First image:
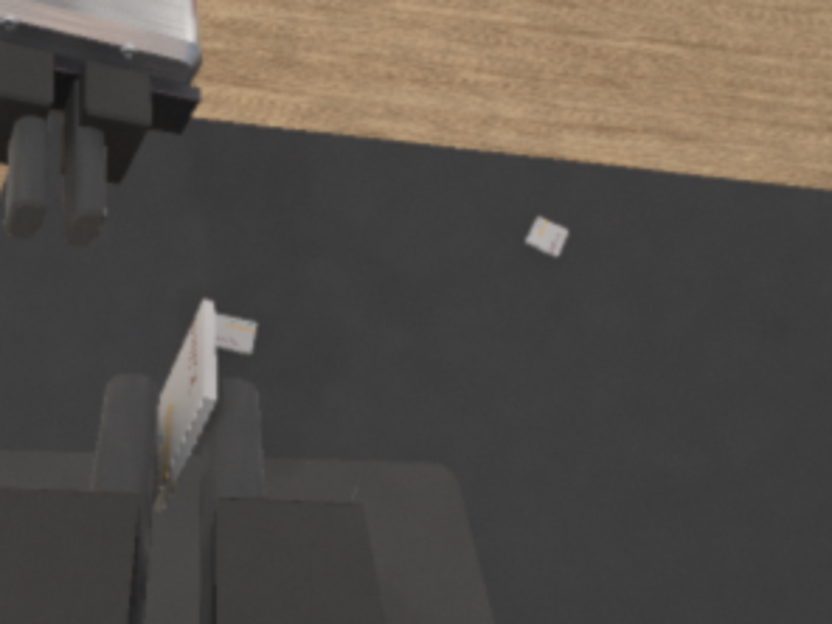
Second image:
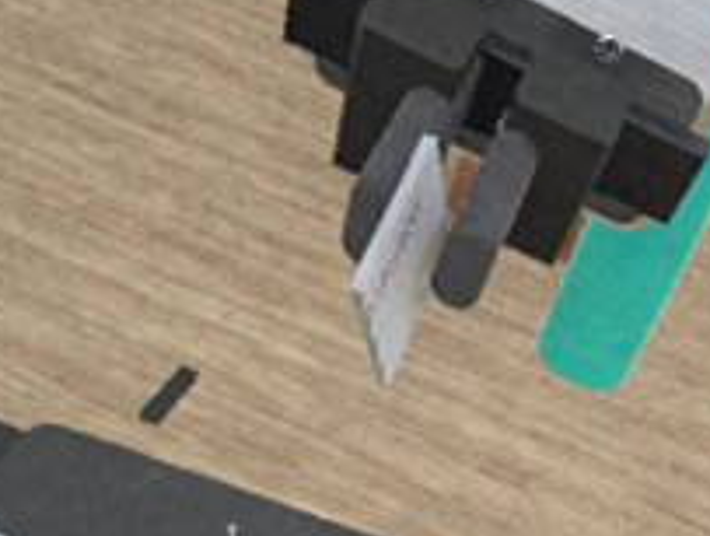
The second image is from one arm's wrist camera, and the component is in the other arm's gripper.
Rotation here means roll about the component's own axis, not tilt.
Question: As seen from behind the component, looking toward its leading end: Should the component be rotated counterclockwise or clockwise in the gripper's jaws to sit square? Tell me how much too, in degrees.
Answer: Counterclockwise, 19°
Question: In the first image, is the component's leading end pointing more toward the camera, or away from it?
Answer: Away
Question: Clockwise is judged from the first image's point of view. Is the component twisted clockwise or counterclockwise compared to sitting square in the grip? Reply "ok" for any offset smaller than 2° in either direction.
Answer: Clockwise
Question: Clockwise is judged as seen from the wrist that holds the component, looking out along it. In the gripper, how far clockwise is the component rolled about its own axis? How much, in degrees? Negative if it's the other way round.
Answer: 19
